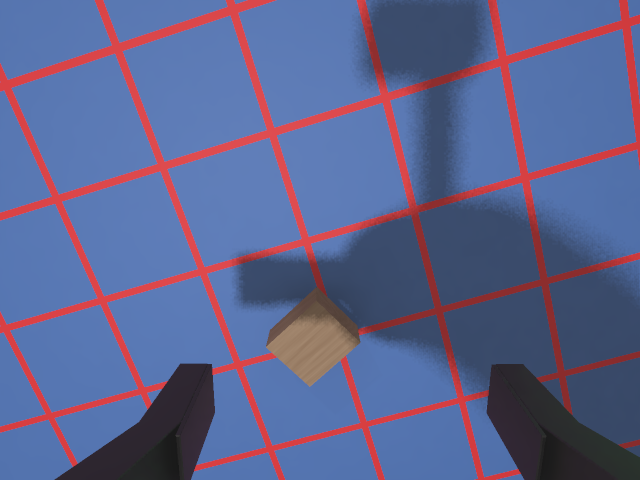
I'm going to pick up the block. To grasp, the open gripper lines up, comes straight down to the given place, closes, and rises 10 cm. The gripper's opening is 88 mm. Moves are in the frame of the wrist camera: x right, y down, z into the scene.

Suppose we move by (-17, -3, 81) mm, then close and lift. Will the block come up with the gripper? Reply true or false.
true
